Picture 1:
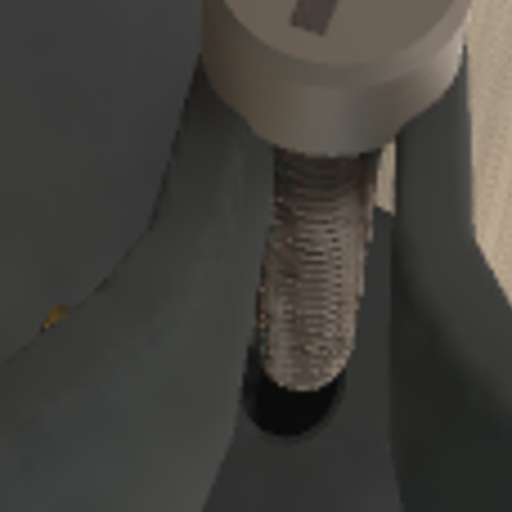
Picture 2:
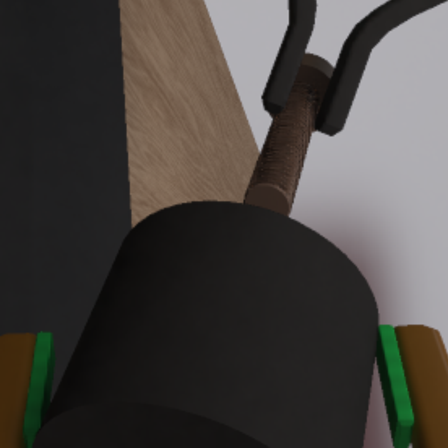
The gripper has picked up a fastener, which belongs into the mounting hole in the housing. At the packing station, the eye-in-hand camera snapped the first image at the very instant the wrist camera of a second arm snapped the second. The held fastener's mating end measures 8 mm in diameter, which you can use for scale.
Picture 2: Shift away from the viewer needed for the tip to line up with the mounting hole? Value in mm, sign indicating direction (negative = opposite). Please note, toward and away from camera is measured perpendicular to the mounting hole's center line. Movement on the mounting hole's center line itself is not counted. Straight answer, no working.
-1.5

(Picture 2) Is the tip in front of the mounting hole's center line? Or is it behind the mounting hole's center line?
Behind

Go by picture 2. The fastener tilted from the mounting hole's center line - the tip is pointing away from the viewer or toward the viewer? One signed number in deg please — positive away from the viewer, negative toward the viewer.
-16

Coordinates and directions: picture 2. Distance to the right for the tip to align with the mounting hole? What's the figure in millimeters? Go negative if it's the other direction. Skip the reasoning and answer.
-1.8

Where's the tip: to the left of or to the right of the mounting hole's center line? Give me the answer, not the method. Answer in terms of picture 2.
Right
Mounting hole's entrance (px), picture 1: (288, 375)
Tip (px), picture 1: (303, 336)
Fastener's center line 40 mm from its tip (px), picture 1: (329, 60)
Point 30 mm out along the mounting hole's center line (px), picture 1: (272, 343)
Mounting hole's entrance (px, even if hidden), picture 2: (226, 299)
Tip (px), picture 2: (266, 205)
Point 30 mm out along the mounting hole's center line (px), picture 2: (269, 157)
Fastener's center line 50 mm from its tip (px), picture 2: (304, 87)
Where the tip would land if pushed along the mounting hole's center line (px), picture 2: (236, 309)
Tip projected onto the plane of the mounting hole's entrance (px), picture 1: (310, 359)

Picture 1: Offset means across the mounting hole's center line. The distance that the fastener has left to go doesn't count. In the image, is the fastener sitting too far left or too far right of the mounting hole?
Right
